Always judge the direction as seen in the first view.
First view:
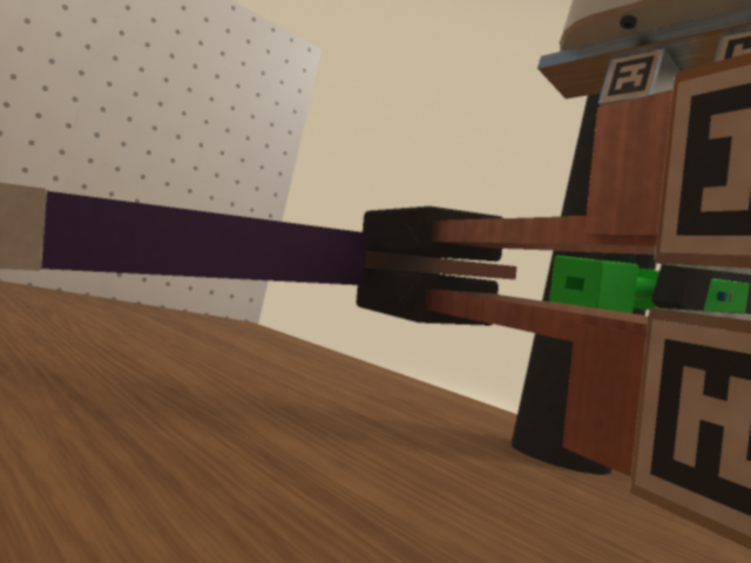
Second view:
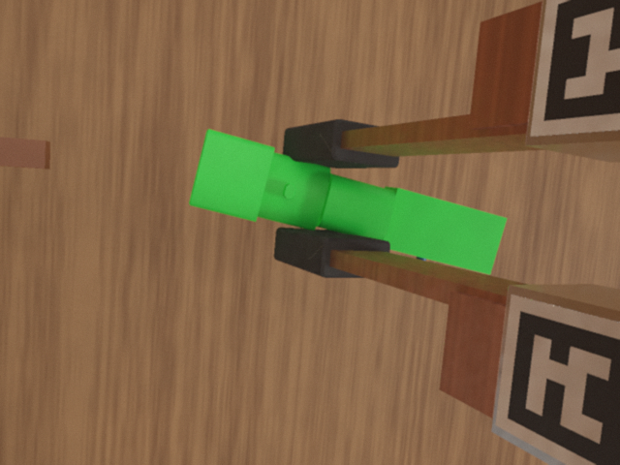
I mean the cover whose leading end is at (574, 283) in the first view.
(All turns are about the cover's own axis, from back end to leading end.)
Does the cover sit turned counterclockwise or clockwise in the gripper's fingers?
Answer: Clockwise
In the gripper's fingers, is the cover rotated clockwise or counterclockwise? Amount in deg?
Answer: Clockwise, 2°
